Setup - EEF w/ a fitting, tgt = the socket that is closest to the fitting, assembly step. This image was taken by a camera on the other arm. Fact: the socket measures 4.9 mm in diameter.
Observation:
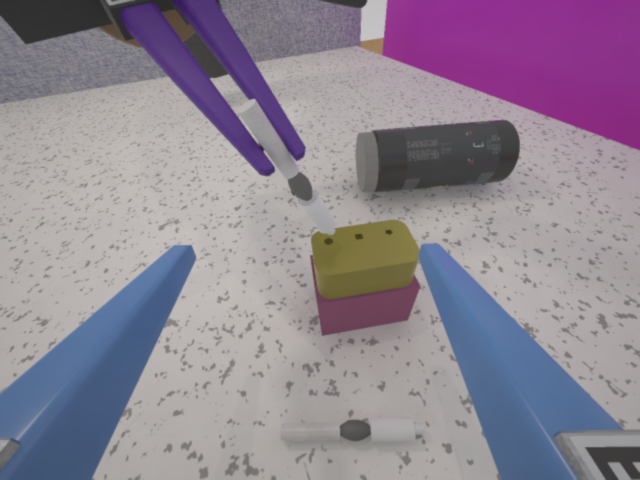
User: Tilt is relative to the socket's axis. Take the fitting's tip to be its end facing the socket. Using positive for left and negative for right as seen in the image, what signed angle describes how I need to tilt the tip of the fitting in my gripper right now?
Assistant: 21°
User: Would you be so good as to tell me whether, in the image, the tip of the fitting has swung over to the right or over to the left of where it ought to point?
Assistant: It has swung 21° over to the right.
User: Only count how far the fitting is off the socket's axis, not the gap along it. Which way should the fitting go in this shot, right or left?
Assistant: It should go left.
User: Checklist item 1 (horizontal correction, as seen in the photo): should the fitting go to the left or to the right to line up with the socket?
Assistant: Left
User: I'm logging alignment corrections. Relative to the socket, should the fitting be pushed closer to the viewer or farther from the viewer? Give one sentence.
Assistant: It should be pushed farther from the viewer.
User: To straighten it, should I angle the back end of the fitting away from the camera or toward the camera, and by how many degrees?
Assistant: Away from the camera, 5 degrees
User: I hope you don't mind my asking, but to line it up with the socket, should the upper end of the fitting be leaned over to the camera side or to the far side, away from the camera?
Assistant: Far side
